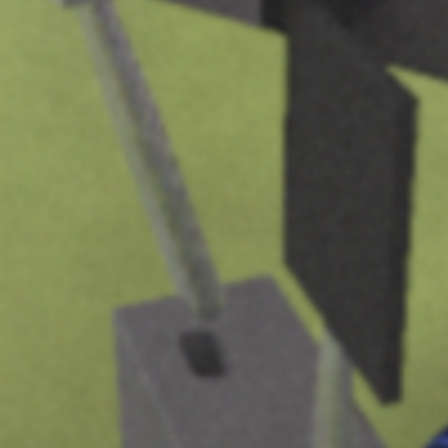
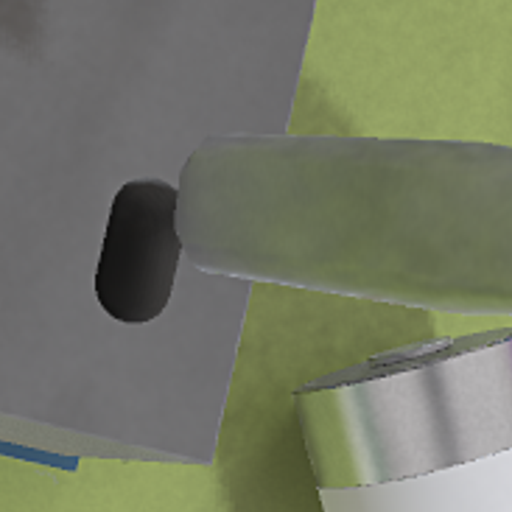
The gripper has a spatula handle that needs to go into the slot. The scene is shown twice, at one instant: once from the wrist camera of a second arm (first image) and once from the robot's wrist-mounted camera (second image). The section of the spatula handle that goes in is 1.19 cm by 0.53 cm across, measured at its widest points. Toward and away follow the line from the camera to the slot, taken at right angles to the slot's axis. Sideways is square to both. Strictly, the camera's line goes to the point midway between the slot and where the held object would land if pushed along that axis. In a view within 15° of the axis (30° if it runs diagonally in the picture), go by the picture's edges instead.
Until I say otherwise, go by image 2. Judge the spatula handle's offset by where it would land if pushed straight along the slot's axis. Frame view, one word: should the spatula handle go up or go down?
down
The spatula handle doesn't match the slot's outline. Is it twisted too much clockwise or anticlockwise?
anticlockwise
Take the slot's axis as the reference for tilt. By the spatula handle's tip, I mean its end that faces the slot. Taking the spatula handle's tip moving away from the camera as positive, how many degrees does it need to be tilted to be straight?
8°
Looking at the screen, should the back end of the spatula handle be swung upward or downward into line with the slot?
upward
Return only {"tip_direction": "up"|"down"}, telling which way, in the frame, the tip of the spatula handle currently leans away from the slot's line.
{"tip_direction": "up"}
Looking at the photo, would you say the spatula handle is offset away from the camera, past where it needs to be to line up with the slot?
Yes
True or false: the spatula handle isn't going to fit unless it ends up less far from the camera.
True
